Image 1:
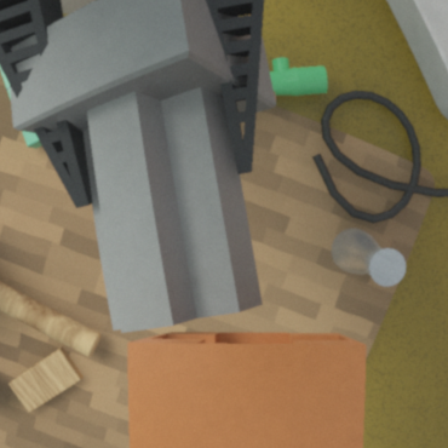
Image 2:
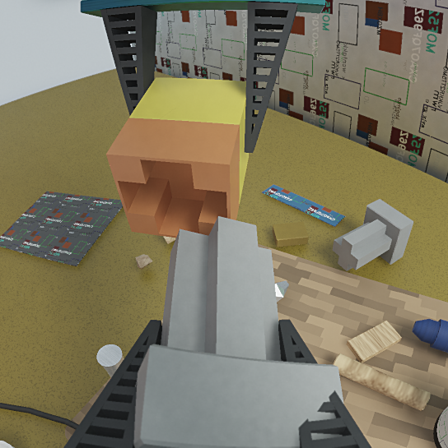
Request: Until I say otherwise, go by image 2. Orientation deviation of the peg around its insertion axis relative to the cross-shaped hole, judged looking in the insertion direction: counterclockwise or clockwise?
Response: clockwise
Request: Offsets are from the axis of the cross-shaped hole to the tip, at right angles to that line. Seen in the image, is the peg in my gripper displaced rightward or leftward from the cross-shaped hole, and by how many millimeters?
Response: Rightward, 22.6 mm
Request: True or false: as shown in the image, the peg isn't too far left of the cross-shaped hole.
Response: True
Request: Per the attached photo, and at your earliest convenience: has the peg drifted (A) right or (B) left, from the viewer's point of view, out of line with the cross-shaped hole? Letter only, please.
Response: A
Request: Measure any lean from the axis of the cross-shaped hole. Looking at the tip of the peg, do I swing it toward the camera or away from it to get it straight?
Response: Toward
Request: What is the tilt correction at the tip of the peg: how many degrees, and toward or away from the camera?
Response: 6° toward the camera
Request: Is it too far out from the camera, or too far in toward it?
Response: Too far out from the camera, 16.4 mm.
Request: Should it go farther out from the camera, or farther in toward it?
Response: Farther in toward the camera, 16.4 mm.
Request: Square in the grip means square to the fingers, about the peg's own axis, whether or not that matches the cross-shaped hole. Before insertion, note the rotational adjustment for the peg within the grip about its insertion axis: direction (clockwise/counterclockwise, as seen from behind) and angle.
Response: Counterclockwise, 20°
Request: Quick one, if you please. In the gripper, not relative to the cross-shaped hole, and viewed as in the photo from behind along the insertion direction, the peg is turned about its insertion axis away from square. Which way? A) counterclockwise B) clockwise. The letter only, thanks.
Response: B
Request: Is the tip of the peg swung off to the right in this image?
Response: No.
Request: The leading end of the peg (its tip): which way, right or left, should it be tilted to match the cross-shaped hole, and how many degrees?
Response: Right, 9°
